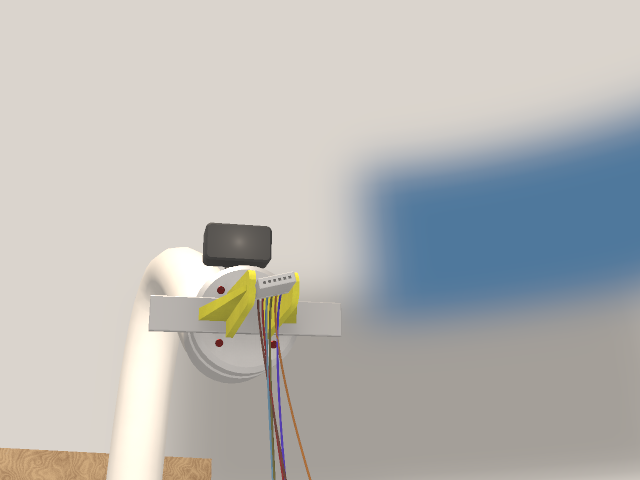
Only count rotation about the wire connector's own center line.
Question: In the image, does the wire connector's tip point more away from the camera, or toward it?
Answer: toward
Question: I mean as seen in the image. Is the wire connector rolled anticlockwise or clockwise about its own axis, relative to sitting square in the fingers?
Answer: anticlockwise
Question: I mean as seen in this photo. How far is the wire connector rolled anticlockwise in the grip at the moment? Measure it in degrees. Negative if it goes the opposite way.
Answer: 14.0
